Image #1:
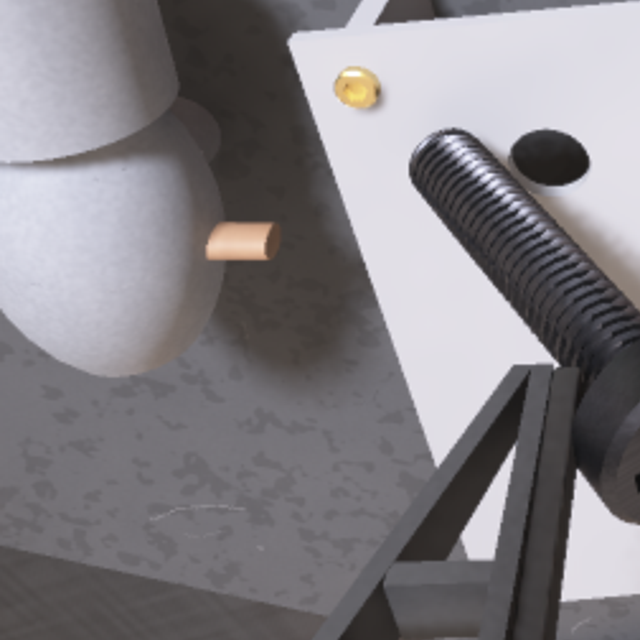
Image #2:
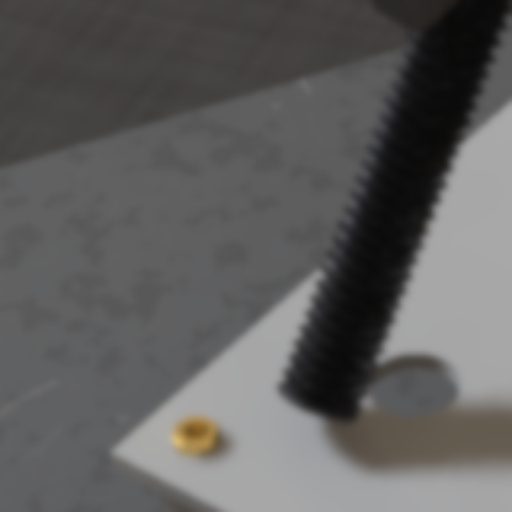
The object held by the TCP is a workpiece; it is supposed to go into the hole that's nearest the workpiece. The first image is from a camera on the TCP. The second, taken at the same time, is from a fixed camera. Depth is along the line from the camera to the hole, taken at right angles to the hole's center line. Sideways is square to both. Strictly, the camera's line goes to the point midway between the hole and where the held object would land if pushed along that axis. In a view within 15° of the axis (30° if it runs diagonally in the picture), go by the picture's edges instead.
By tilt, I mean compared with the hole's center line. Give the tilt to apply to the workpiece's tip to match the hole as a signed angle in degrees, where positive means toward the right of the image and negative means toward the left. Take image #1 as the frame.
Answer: +32°
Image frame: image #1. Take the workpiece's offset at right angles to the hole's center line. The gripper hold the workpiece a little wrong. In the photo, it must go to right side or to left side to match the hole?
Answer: Right side
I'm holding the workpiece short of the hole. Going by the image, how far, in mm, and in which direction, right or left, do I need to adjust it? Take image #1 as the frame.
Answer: 10.2 mm, right
